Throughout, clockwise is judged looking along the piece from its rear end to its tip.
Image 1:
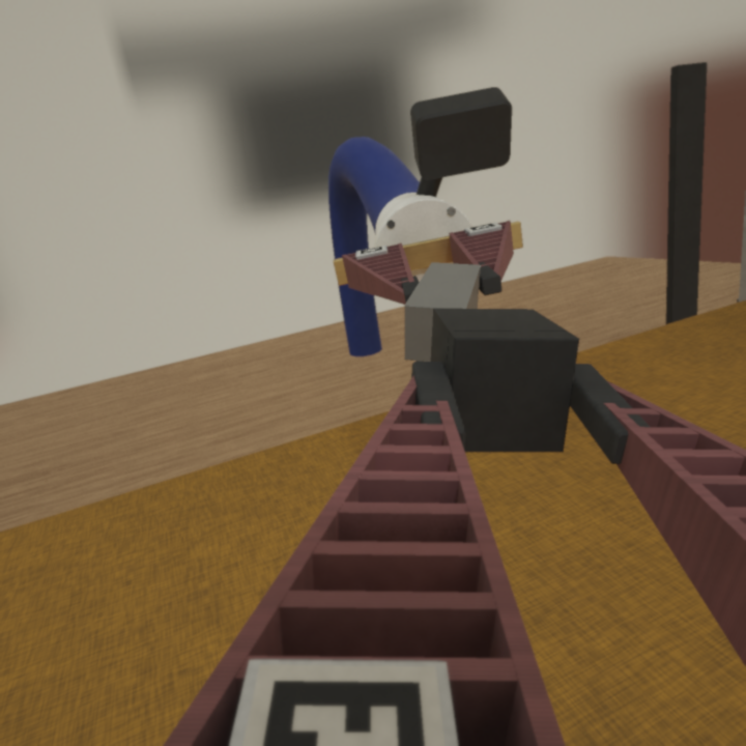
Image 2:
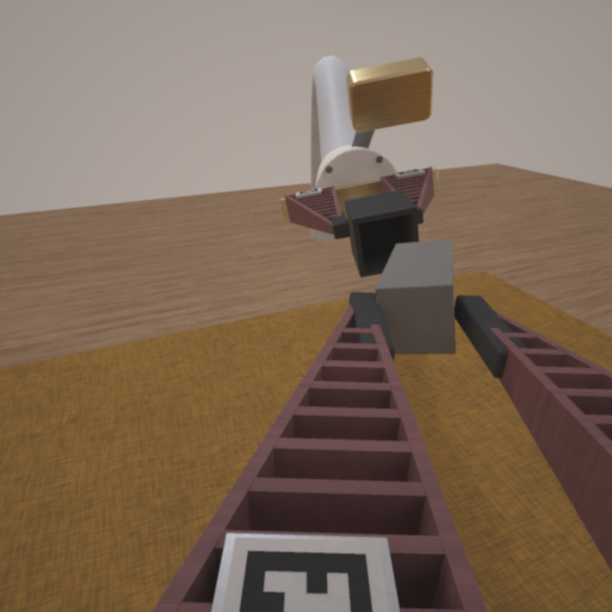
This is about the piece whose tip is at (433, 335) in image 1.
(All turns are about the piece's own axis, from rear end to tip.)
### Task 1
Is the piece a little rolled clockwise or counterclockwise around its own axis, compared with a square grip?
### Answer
Counterclockwise

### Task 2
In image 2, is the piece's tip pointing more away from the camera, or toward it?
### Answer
Away

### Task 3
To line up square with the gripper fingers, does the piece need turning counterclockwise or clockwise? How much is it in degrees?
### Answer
Clockwise, 11°
